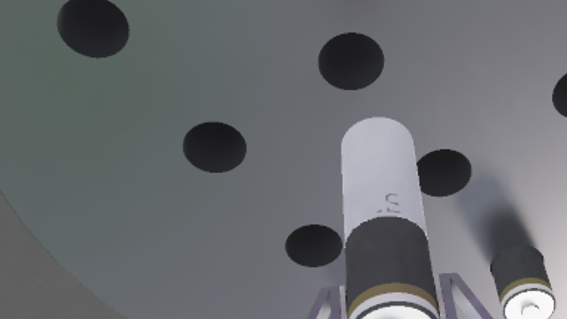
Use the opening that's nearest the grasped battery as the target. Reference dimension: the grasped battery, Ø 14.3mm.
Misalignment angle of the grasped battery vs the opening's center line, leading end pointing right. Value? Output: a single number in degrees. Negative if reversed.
1
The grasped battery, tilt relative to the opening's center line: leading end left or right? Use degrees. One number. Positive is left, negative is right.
-1
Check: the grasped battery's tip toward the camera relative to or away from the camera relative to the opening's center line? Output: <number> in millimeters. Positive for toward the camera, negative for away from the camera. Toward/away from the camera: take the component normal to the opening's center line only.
0.4
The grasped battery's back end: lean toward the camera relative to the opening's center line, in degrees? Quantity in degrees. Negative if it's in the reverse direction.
0
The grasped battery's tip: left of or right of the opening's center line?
right
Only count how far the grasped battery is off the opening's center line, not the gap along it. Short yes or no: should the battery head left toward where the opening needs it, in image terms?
Yes
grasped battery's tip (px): x=377, y=146
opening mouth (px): x=351, y=62
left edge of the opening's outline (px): x=318, y=65
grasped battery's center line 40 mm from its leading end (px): x=390, y=289
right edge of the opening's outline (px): x=384, y=58
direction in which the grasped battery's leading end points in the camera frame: [-0.07, -0.60, 0.80]
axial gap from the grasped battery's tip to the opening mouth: 34.3 mm
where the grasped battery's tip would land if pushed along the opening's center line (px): x=366, y=58
